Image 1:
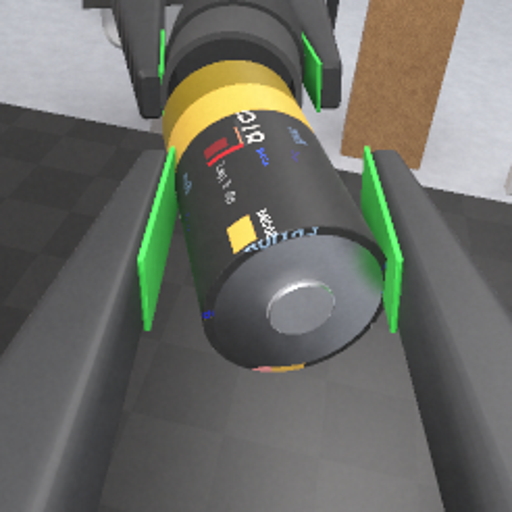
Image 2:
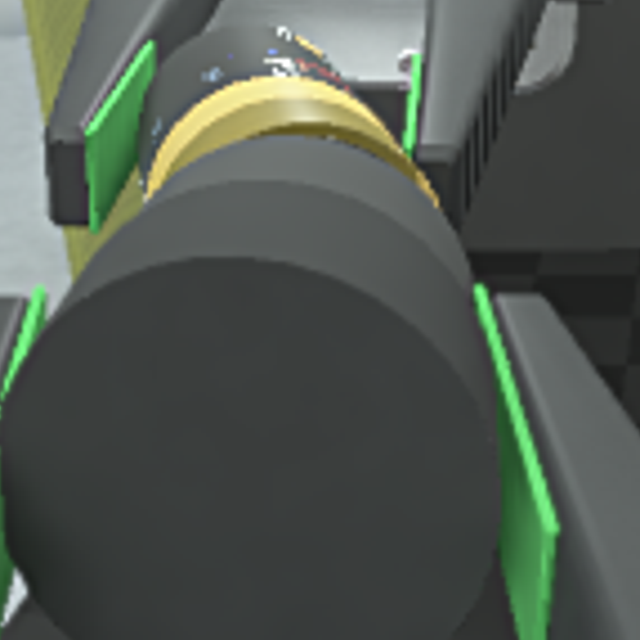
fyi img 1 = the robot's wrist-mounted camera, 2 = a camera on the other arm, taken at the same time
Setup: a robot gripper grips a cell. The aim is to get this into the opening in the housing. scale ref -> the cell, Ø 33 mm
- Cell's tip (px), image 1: (229, 120)
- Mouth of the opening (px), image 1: (231, 97)
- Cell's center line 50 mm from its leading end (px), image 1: (282, 259)
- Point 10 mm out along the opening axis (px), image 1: (229, 116)
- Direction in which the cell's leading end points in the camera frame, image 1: [-0.22, -0.47, 0.85]
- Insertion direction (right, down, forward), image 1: [0.02, -0.45, 0.89]
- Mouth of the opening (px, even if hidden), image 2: (292, 311)
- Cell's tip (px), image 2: (304, 268)
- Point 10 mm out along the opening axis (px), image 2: (302, 275)
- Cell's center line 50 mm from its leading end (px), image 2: (253, 151)
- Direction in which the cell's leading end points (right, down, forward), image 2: [0.12, 0.28, -0.95]
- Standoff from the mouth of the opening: 12.0 mm
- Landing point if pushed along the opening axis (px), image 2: (292, 311)
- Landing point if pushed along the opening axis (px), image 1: (231, 97)

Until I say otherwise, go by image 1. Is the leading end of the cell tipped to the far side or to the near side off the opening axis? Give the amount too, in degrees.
0°

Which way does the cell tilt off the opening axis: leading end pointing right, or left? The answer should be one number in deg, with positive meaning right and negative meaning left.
-14
